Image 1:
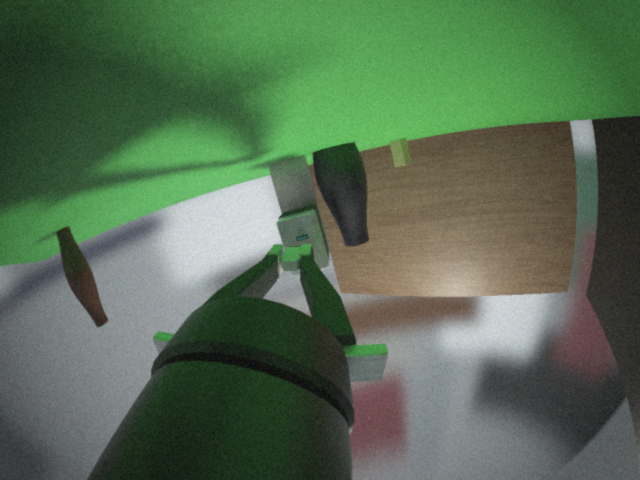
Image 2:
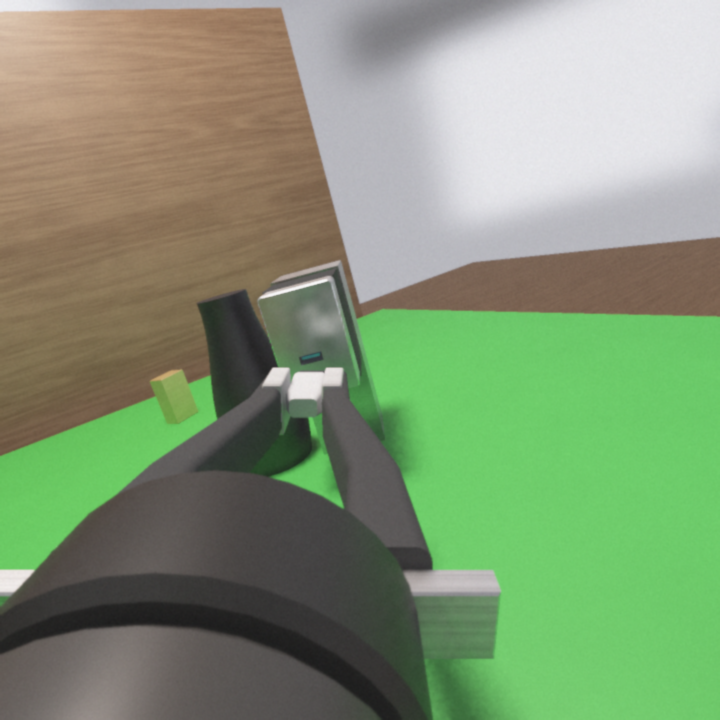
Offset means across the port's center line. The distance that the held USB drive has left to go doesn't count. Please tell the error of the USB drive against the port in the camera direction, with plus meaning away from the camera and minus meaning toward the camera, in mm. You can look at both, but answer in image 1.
+2 mm

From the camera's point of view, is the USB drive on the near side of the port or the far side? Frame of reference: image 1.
The far side.

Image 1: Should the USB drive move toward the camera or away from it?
toward

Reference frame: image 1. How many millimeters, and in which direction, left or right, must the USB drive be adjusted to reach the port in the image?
4 mm, right

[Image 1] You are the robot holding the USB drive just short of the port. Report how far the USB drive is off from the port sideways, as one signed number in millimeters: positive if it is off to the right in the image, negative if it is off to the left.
-4 mm

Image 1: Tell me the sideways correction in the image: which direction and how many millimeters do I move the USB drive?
Right, 4 mm

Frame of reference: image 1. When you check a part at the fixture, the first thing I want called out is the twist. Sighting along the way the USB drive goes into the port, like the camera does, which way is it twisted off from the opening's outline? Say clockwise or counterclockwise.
clockwise

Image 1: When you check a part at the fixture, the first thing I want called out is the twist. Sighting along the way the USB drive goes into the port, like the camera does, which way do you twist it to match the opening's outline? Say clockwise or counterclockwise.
counterclockwise

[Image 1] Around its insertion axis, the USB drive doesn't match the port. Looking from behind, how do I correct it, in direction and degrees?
Counter-clockwise by 14.8°
